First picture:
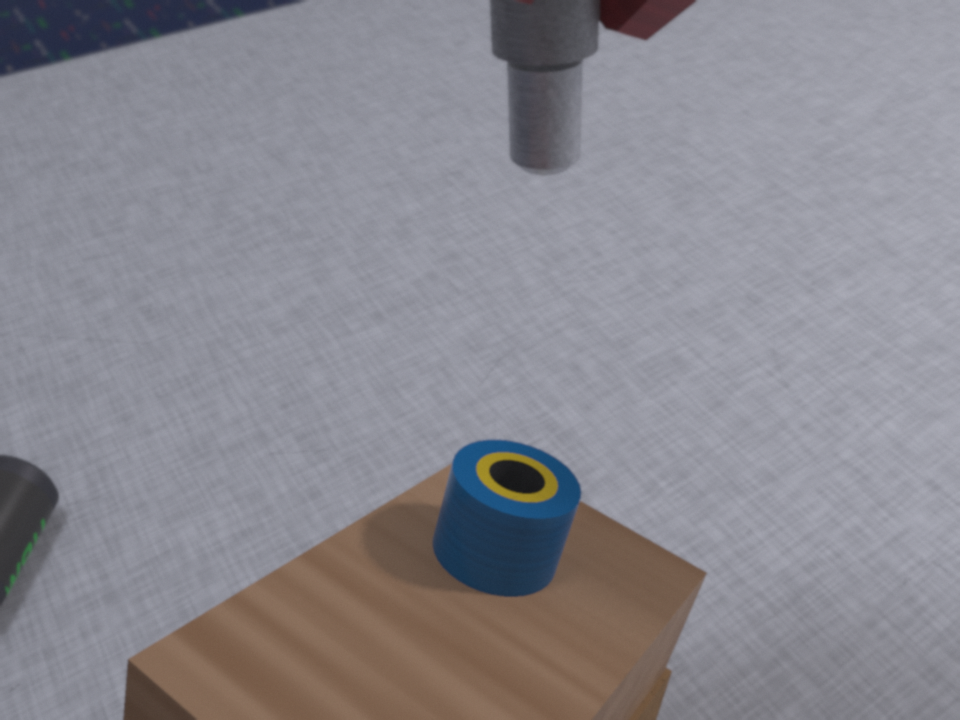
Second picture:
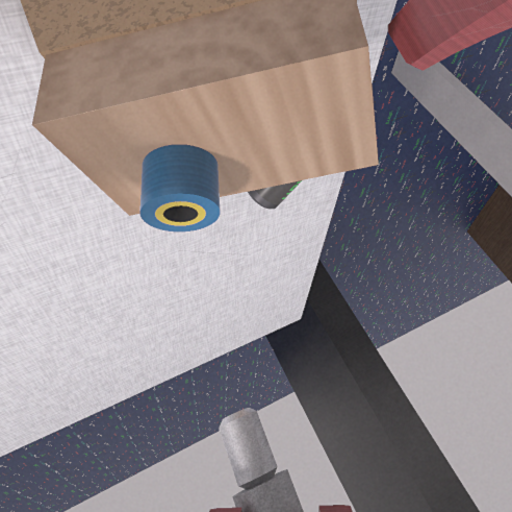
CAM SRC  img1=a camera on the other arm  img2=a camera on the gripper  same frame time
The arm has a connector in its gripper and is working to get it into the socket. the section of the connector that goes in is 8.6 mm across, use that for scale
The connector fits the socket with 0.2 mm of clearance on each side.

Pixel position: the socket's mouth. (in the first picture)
[517, 476]
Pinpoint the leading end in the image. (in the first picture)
[545, 165]
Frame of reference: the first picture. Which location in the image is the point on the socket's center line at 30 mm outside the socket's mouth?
[569, 301]
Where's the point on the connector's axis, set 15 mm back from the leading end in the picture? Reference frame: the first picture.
[544, 39]
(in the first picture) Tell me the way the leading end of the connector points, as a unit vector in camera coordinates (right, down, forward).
[0.05, 0.82, 0.57]
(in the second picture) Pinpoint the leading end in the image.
[235, 413]
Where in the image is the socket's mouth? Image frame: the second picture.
[180, 214]
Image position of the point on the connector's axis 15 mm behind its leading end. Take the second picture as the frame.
[262, 488]
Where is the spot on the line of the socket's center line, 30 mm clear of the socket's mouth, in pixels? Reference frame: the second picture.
[180, 327]
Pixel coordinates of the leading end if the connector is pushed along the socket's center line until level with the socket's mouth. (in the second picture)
[225, 212]
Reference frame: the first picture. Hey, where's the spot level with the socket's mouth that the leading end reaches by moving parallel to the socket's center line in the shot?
[458, 492]
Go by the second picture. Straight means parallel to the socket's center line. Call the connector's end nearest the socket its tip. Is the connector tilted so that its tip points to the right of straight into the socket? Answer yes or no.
no
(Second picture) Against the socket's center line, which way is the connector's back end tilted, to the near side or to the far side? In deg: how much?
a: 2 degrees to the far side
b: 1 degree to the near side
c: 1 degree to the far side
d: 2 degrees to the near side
a
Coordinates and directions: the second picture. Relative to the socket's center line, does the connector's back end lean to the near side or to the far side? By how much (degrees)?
Far side, 2 degrees
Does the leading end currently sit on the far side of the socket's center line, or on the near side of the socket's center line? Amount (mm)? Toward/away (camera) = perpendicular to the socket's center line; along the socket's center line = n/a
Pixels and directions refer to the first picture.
Near side, 8.5 mm
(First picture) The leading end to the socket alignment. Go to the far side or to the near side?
Far side
